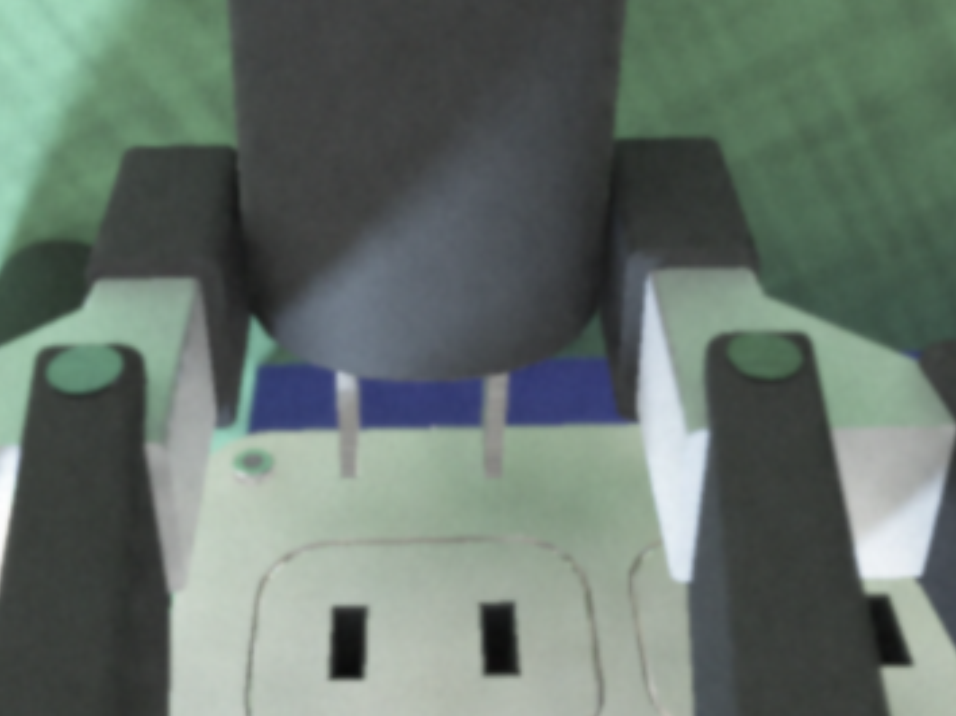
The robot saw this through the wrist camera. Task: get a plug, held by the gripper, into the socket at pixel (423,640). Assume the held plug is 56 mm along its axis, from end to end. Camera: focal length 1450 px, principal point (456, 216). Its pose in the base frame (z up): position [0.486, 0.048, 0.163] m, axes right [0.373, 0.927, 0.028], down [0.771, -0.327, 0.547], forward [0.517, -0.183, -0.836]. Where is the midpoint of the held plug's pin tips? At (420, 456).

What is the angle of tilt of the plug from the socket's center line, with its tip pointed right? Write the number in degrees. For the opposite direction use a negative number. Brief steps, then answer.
Tip at (420, 456)
30 mm back along its center line: (424, 171)
If it were straight, that would be at (414, 171)
The difference has a component of 10.4 px right
At about 12.75 px/mm, that's 10.4 / 12.75 = 0.8 mm
Its back end leans asin(0.8 / 30) = 2° that way, so its tip points left
=> -2
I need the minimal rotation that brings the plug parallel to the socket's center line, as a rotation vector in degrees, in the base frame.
[0, 0, 2]
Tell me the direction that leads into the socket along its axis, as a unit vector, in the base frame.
[0.93, -0.37, 0.00]
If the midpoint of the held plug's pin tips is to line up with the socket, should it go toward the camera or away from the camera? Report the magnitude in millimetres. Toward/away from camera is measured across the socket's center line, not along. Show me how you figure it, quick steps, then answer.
Tip at (420, 456), socket at (423, 640)
Gap along the axis ≈ 7.4 mm
Pushed straight in, it lands at (422, 516)
Its miss has a component of 123.6 px away from the camera
Scale that way ≈ 8.54 px/mm
Offset = 123.6 / 8.54 = 14.5 mm
=> toward, 14.5 mm
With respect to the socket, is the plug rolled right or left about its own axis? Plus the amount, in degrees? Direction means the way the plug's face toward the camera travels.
0°
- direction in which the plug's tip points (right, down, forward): [-0.02, 0.84, 0.55]
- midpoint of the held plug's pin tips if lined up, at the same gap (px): (422, 578)
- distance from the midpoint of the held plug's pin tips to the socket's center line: 14.5 mm
